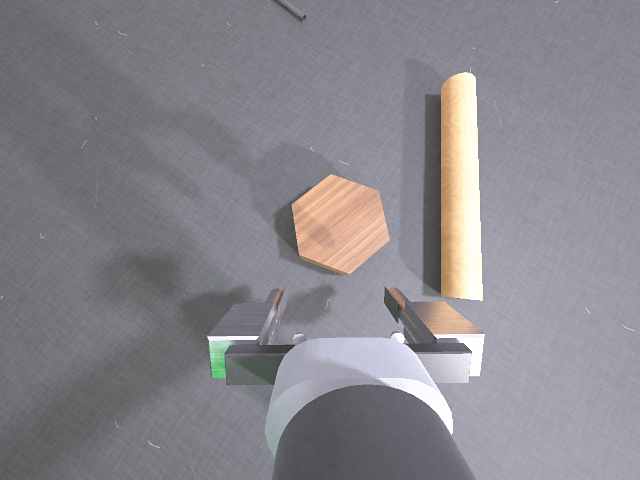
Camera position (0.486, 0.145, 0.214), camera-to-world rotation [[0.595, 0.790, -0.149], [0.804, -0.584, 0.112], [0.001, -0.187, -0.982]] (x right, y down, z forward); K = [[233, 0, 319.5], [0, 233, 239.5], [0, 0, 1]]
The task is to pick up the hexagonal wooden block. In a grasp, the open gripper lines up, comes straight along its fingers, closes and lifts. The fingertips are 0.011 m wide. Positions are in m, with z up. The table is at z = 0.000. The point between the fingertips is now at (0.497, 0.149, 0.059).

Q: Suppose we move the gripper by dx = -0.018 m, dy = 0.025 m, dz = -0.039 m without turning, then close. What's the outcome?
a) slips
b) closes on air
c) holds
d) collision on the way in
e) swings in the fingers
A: d

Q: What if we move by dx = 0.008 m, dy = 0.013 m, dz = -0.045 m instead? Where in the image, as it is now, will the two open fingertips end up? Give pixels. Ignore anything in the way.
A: (311, 291) and (387, 291)

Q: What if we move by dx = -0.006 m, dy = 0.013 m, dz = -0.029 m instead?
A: (300, 277) and (381, 277)

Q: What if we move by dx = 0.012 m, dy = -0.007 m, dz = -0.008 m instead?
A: (290, 316) and (384, 315)
